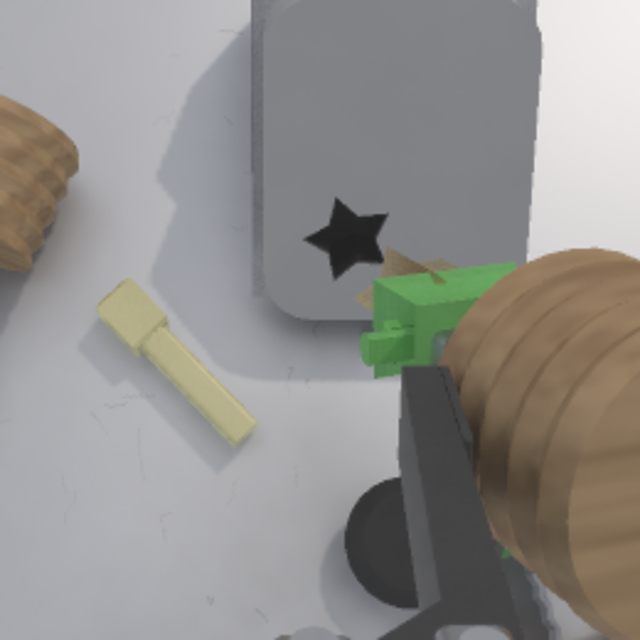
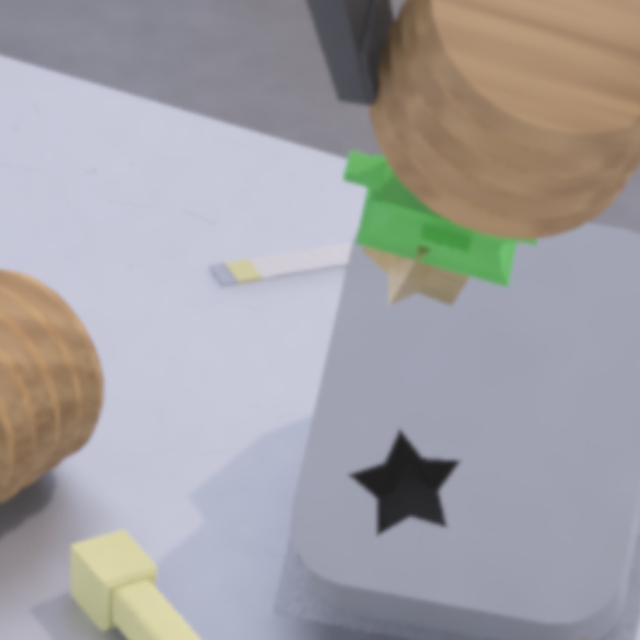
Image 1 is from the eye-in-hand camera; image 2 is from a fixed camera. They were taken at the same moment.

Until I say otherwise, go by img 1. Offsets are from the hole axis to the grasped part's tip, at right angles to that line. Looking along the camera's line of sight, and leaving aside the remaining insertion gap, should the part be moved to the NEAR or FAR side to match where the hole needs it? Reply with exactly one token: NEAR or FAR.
FAR

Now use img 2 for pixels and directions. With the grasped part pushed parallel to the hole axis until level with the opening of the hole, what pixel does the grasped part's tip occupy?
(441, 402)

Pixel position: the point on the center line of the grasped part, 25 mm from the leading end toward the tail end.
(450, 203)

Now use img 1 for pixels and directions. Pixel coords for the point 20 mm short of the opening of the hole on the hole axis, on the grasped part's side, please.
(356, 271)

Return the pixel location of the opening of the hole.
(349, 239)

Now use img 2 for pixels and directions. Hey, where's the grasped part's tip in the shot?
(413, 266)

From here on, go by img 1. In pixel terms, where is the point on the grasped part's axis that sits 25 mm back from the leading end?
(463, 330)

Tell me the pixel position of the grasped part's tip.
(400, 291)

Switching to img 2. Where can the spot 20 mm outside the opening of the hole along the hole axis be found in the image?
(398, 452)

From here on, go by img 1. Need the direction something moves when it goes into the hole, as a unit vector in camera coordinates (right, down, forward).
[0.00, -0.31, 0.95]

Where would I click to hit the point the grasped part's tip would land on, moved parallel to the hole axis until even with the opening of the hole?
(365, 170)

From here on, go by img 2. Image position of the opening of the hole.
(406, 485)

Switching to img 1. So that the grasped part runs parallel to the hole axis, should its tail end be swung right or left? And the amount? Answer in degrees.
19 degrees left

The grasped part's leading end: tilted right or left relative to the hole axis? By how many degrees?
19 degrees left

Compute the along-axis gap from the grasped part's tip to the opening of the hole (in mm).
71.9

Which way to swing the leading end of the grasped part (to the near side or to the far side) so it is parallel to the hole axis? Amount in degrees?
3 degrees to the near side

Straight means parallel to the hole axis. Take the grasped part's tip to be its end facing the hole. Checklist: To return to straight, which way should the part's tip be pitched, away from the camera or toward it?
The tip should be pitched 3° toward the camera.

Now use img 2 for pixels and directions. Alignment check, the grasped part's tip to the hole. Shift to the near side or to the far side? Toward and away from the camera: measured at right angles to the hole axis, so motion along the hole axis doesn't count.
near side

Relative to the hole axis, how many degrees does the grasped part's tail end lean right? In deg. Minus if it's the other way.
19

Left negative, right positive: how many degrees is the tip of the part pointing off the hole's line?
-19°
